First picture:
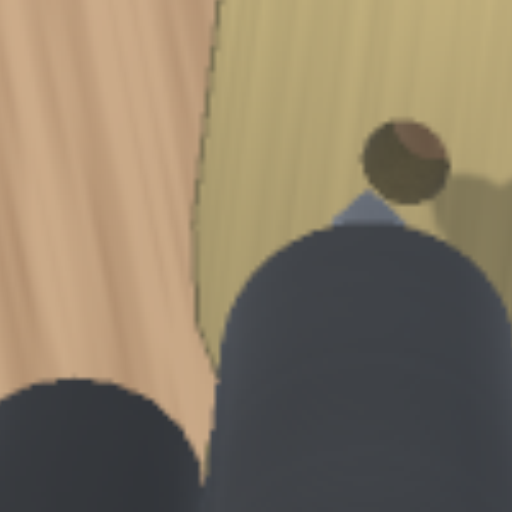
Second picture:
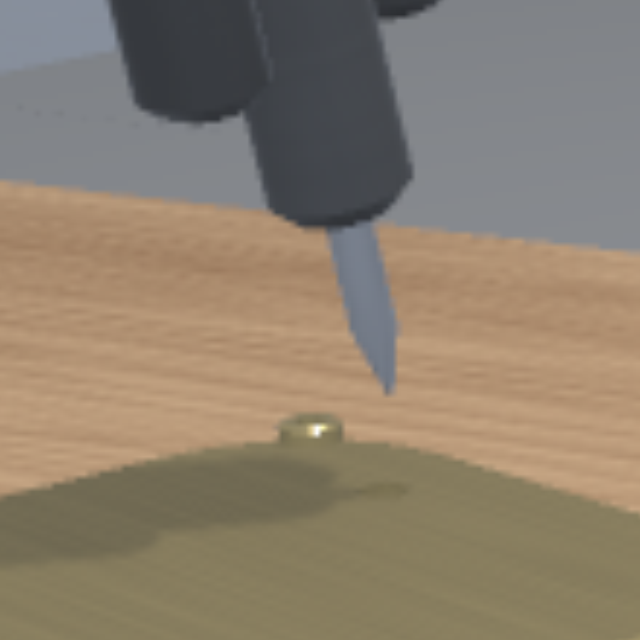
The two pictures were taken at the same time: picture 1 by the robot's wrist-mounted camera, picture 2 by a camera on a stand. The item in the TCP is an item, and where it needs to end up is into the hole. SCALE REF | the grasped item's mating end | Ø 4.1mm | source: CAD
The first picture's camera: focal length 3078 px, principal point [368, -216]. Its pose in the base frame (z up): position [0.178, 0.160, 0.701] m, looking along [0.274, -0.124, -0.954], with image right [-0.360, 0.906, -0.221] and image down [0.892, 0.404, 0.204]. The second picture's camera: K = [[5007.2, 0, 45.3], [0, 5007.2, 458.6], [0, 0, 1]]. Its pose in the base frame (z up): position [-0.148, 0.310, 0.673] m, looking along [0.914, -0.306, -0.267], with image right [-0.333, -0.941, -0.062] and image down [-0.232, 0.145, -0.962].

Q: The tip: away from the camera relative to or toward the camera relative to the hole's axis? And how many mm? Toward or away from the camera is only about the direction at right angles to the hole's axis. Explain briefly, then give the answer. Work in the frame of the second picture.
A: The second picture: tip at [390, 393], hole at [384, 490]
The first picture: tip at [368, 196], hole at [405, 162]
Let g be the gap along the axis, d the offset away from the second picture's camera, and s the offset to the right in the second picture
s ≈ 0.9 mm
In the second picture it looks 8.3 mm out along the axis: 0.96 g + 0.28 d = 8.3
In the first picture it looks 2.4 mm out along the axis: 0.38 g + 0.9 d - 0.21 s = 2.4
Solving: g = 8.9 mm, d = -0.9 mm
Final answer: toward, 0.9 mm
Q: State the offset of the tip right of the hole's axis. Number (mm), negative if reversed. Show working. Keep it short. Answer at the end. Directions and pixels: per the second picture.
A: Tip at [390, 393], hole at [384, 490]
Gap along the axis ≈ 8.9 mm
Pushed straight in, it lands at [394, 493]
Its miss has a component of 10.0 px right
Scale that way ≈ 11.58 px/mm
Offset = 10.0 / 11.58 = 0.9 mm
Final answer: 0.9
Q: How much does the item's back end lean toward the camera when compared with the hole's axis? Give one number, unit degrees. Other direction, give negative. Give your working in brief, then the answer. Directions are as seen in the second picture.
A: If it were straight, the item would be seen about 75° from end-on
It's seen about 68° from end-on
Its back end leans 75 - 68 = 7° toward the camera, so its tip points away from the camera
Final answer: 7
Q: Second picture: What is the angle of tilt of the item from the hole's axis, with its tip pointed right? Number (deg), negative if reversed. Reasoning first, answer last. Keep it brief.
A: Tip at [390, 393]
30 mm back along its center line: [311, 71]
If it were straight, that would be at [374, 50]
The difference has a component of 63.5 px left
At about 11.92 px/mm, that's 63.5 / 11.92 = 5.3 mm
Its back end leans asin(5.3 / 30) = 10° that way, so its tip points right
Final answer: 10
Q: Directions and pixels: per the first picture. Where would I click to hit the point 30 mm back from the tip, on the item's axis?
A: [368, 472]
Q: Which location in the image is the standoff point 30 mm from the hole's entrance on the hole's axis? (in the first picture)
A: [258, 388]
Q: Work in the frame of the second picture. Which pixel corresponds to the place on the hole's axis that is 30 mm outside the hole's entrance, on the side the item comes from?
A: [369, 152]
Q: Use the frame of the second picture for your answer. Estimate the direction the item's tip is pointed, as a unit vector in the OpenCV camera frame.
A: [0.24, 0.89, 0.38]
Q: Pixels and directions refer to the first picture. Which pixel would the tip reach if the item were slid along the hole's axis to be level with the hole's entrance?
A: [406, 139]
